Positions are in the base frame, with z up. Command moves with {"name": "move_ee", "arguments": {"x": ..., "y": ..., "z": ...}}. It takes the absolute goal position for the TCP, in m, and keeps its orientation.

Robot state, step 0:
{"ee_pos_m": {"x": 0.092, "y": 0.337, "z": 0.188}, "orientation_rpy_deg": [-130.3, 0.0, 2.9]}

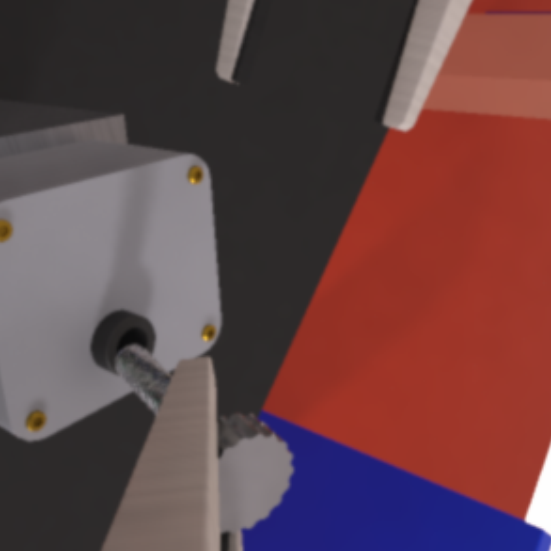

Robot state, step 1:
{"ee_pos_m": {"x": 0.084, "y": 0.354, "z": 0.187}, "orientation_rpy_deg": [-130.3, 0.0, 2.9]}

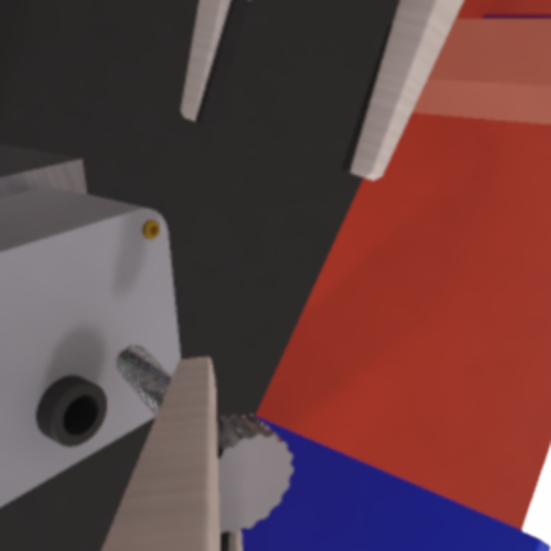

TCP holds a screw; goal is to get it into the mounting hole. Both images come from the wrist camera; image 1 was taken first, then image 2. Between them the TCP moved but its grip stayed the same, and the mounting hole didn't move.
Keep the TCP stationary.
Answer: {"name": "move_ee", "arguments": {"x": 0.084, "y": 0.354, "z": 0.187}}
